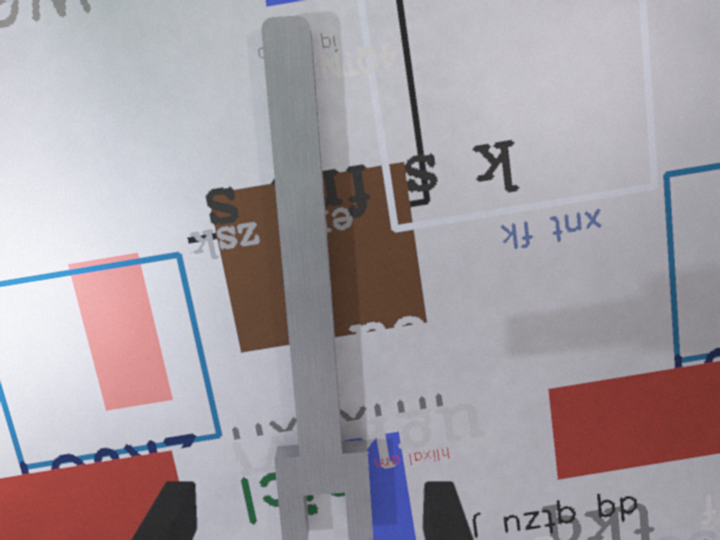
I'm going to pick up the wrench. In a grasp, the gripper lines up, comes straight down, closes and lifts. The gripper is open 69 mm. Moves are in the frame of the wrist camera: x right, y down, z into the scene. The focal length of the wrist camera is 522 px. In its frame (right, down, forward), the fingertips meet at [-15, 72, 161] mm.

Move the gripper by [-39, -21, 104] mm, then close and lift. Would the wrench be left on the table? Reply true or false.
true

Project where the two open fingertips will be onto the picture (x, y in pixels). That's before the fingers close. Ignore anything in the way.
[184, 370] and [321, 371]
